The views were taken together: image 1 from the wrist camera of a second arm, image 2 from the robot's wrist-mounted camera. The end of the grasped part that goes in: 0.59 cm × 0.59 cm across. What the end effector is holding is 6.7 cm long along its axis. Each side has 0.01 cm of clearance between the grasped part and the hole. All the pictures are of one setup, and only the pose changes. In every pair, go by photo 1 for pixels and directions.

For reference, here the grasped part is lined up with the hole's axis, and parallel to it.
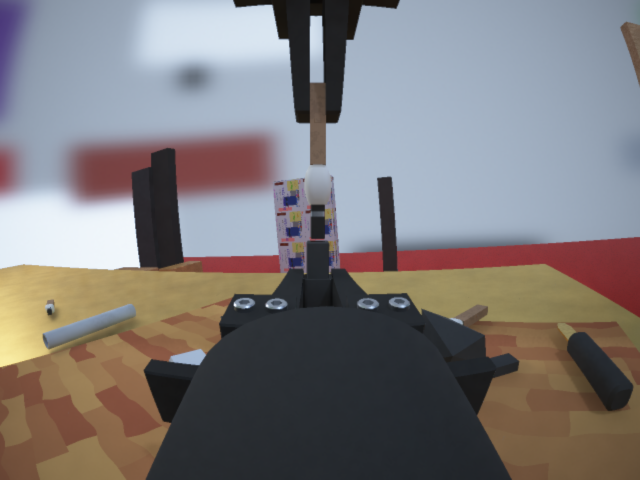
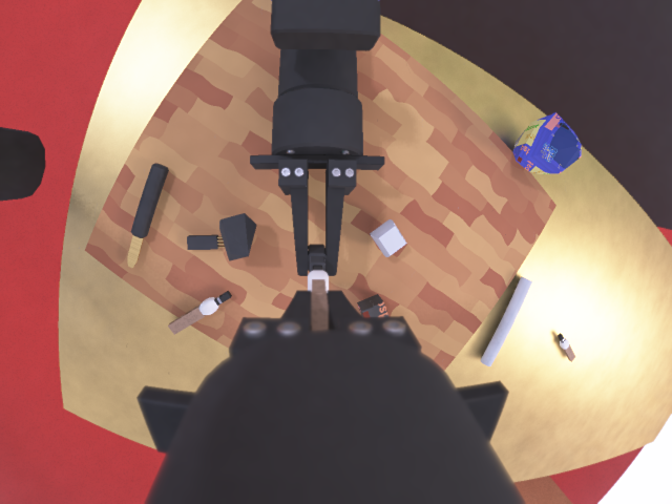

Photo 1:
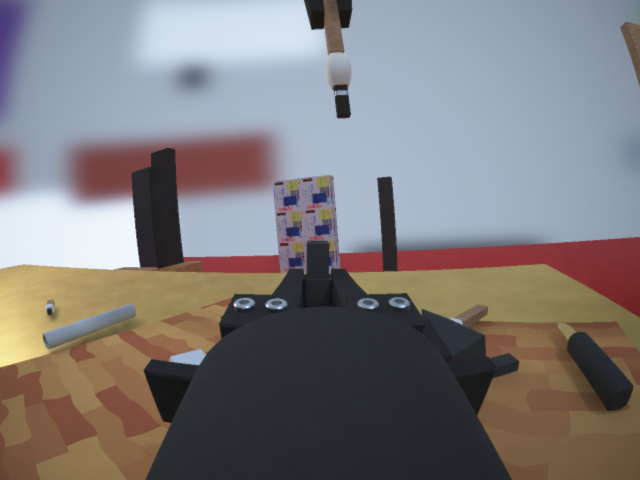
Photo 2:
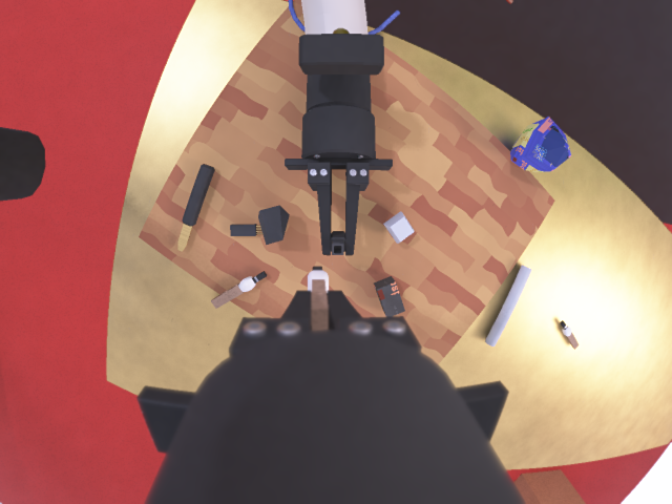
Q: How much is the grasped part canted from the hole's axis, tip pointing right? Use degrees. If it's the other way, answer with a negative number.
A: 5

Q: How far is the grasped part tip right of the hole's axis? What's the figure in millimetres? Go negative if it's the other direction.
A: 11
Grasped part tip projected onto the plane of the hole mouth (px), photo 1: [344, 241]
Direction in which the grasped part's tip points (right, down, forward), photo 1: [0.09, 0.99, 0.07]
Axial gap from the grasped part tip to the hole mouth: 55 mm

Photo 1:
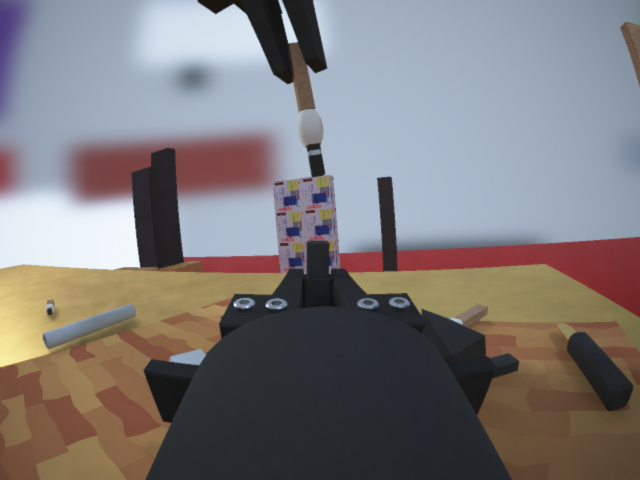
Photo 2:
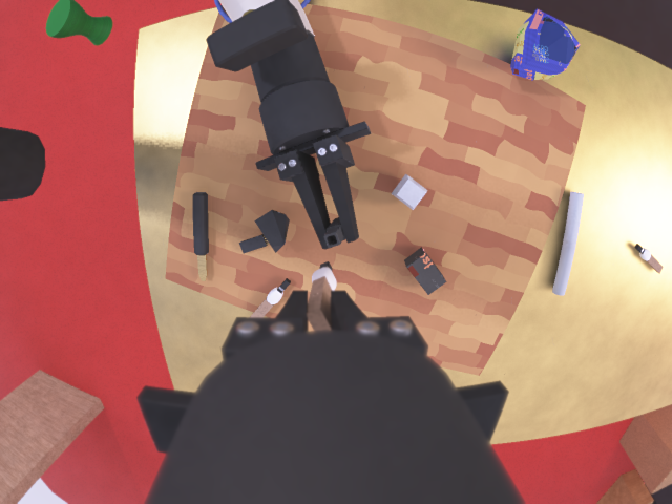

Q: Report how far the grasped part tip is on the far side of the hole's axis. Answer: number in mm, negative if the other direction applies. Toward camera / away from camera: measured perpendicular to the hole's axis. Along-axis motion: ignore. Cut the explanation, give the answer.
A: 8

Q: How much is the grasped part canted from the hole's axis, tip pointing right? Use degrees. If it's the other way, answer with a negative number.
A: 10

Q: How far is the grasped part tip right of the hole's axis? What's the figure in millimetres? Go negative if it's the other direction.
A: 0
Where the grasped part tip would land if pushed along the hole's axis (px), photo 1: [318, 239]
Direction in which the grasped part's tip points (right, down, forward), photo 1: [0.17, 0.98, 0.06]
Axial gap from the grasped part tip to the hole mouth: 29 mm
